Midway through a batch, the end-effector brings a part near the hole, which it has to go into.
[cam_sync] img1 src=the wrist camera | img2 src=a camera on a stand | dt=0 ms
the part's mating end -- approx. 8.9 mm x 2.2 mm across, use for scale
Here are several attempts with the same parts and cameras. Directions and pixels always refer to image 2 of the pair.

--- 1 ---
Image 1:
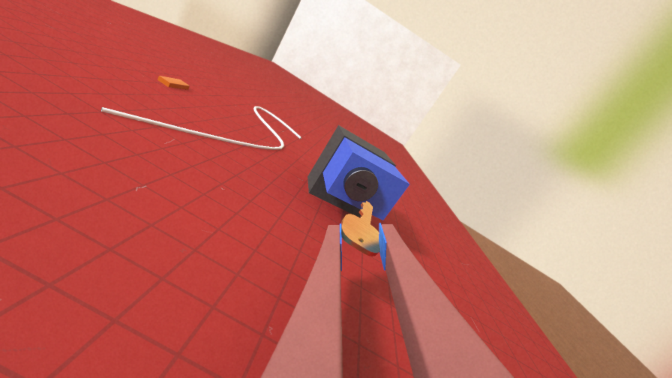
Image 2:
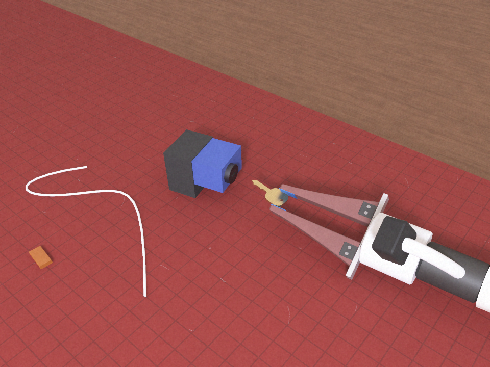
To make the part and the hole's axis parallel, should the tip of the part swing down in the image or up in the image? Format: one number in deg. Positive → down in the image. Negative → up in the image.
17
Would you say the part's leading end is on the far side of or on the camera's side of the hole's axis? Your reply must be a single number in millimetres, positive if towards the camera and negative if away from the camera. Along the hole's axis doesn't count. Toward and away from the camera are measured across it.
0
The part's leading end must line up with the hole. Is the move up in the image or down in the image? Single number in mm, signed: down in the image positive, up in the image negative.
-2
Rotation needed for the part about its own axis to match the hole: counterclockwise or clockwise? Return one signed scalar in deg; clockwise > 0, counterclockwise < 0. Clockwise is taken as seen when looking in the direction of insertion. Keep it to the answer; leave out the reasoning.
1
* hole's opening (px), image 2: (233, 174)
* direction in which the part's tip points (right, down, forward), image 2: [-0.75, -0.52, 0.40]

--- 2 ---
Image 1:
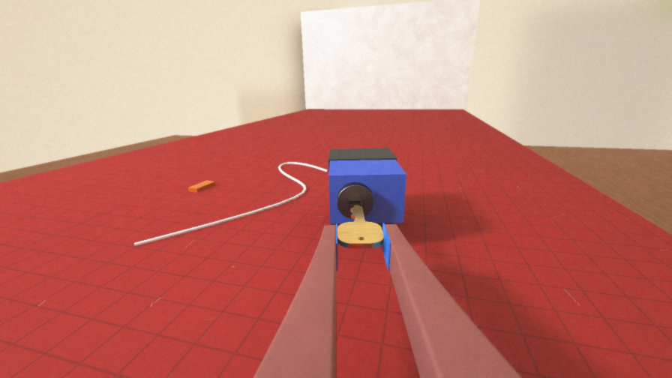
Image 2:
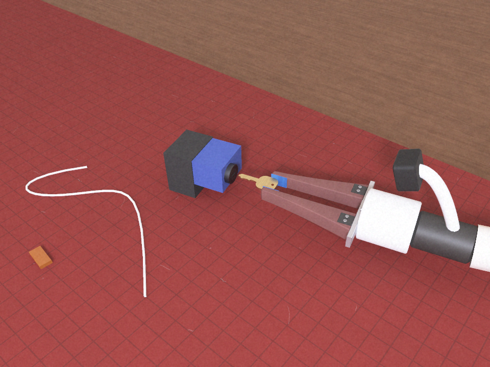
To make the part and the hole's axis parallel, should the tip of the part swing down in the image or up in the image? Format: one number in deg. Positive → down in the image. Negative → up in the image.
0
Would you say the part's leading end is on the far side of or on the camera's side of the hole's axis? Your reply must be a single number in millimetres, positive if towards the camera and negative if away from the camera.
0
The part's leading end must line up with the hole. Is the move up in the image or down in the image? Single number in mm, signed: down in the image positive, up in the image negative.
0
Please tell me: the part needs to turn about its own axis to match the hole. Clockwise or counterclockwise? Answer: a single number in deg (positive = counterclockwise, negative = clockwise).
0
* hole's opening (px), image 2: (233, 174)
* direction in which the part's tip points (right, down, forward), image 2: [-0.90, -0.27, 0.34]

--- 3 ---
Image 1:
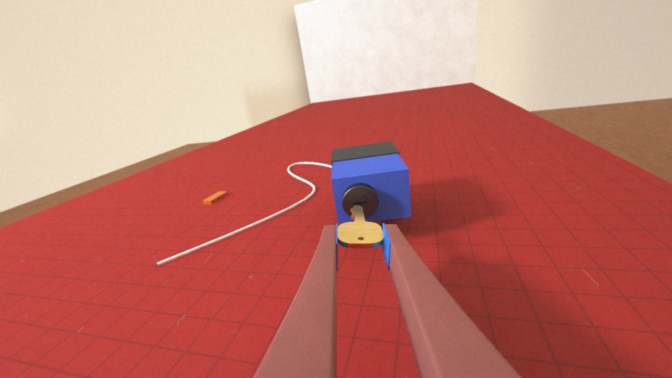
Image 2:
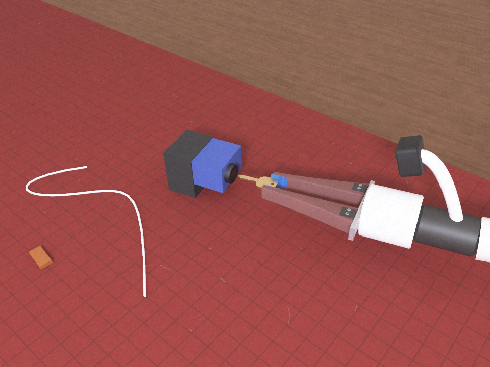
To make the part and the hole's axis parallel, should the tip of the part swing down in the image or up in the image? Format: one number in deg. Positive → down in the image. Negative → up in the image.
-2
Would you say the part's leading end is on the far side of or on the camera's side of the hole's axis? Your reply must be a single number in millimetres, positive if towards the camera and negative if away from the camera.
4
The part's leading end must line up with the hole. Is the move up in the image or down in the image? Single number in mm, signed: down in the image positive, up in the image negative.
-1
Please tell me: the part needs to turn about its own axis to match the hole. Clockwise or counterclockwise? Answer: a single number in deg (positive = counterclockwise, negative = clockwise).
7
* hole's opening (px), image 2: (233, 174)
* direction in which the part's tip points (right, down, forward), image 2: [-0.91, -0.23, 0.35]
